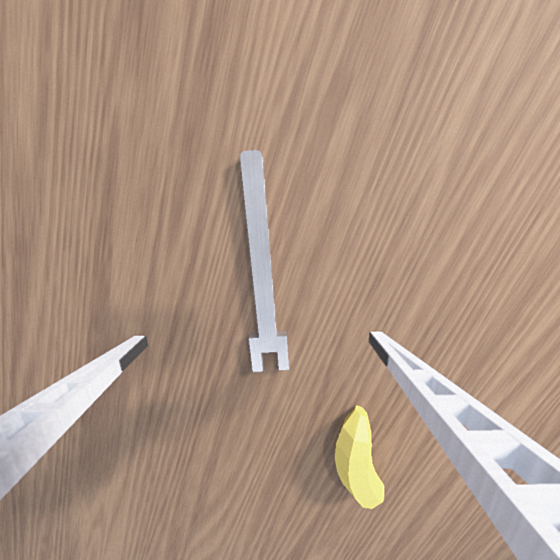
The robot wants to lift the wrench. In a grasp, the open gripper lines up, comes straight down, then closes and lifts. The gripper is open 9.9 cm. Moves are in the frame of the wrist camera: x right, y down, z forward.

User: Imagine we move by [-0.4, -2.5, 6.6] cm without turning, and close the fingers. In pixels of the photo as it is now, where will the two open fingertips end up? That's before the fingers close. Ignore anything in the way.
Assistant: [195, 282] and [328, 280]

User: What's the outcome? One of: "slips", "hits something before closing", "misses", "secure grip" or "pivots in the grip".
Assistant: secure grip

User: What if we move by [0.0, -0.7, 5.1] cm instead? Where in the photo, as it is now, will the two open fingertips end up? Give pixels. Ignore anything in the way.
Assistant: [192, 309] and [338, 307]

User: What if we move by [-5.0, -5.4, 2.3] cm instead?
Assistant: [81, 231] and [261, 228]

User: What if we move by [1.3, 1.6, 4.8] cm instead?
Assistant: [210, 344] and [359, 342]
